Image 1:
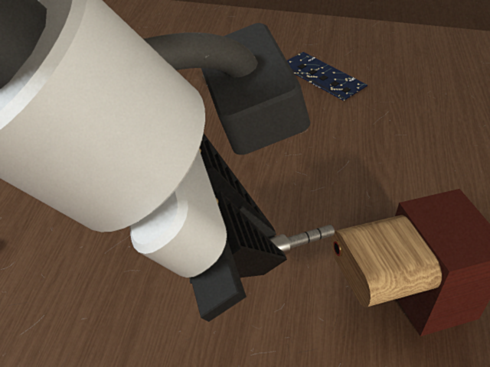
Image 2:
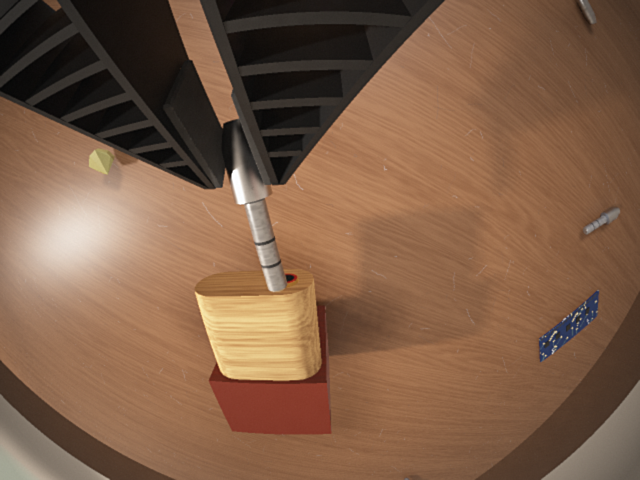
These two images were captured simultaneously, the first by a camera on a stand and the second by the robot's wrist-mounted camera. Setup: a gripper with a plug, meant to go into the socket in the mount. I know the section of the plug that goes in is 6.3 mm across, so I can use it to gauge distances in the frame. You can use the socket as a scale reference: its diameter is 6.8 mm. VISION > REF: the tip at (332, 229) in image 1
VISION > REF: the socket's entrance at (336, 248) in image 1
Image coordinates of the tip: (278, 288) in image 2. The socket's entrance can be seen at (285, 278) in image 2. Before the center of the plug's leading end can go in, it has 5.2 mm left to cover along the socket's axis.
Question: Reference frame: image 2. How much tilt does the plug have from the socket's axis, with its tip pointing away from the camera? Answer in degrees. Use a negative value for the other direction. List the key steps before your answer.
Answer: If it were straight, the plug would be seen about 63° from end-on
It's seen about 61° from end-on
Its rear end leans 63 - 61 = 2° nearer to the camera, so its tip points further from the camera
So: +2
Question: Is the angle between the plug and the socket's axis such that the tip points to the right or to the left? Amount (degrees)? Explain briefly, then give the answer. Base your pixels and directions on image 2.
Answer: Tip at (278, 288)
50 mm back along its center line: (237, 128)
If it were straight, that would be at (259, 125)
The difference has a component of 22.3 px to the left
At about 3.6 px/mm, that's 22.3 / 3.6 = 6.2 mm
Its rear end leans asin(6.2 / 50) = 7° that way, so its tip points to the right
So: Right, 7 deg
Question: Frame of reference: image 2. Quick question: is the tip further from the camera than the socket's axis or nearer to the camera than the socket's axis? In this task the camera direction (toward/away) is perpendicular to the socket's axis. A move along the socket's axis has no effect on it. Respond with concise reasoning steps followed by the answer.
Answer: Image 2: tip at (278, 288), socket at (285, 278)
Image 1: tip at (332, 229), socket at (336, 248)
Let g be the gap along the axis, d the offset away from image 2's camera, and s the offset to the right in image 2
s ≈ -3.1 mm
In image 2 it looks -2.9 mm out along the axis: 0.9 g + 0.43 d + 0.01 s = -2.9
In image 1 it looks -10.8 mm across the axis (down is positive): 0.73 d - 0.69 s = -10.8
Solving: g = 5.3 mm, d = -17.7 mm
So: Nearer
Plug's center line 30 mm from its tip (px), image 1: (285, 243)
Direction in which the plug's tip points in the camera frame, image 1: [0.91, -0.23, 0.35]
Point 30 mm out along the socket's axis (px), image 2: (276, 201)
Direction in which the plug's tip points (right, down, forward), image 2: [0.18, 0.92, 0.36]
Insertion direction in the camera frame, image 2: [0.07, 0.95, 0.31]
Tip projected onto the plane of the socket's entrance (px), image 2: (280, 302)
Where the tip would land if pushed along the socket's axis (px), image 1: (341, 227)
